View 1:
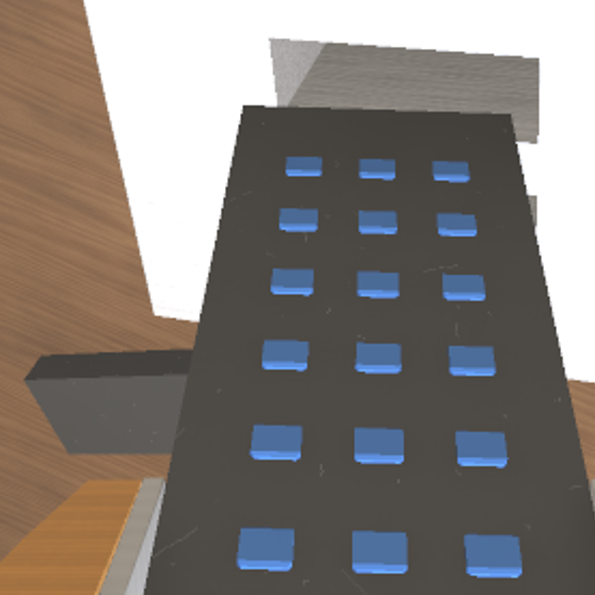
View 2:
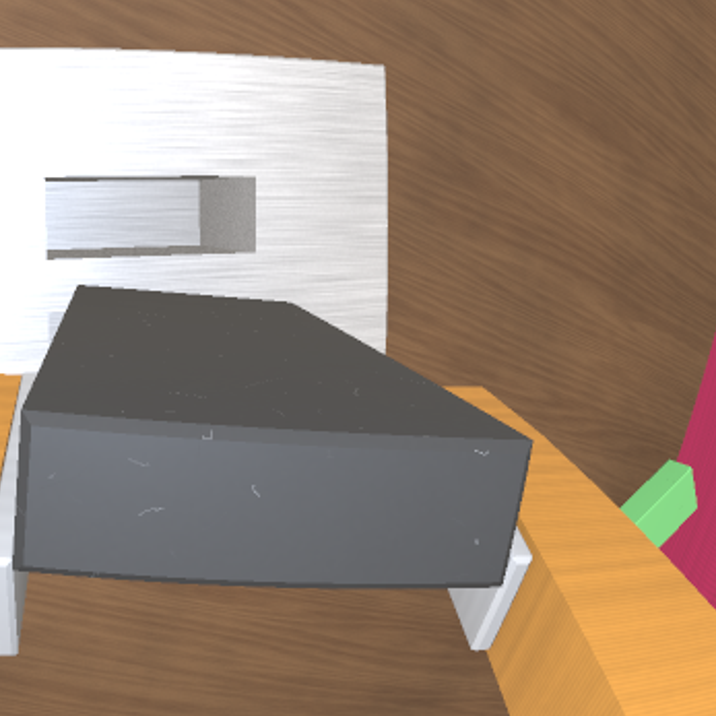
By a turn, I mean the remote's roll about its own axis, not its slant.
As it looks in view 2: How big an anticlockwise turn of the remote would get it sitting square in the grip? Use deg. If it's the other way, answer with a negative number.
2

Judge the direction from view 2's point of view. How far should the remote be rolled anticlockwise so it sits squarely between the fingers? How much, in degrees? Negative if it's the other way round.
2
